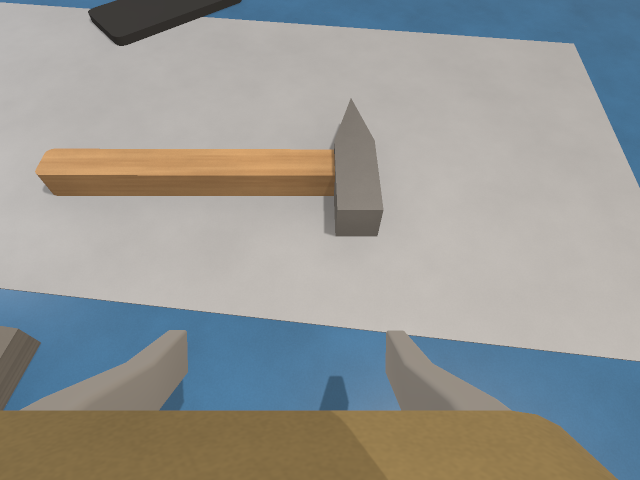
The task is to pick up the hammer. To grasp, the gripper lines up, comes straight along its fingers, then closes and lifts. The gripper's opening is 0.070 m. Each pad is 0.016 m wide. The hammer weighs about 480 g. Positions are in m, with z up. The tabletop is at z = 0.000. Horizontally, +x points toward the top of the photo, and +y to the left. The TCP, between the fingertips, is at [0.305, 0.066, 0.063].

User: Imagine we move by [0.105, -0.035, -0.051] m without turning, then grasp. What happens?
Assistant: It's held firmly, and lifts cleanly.
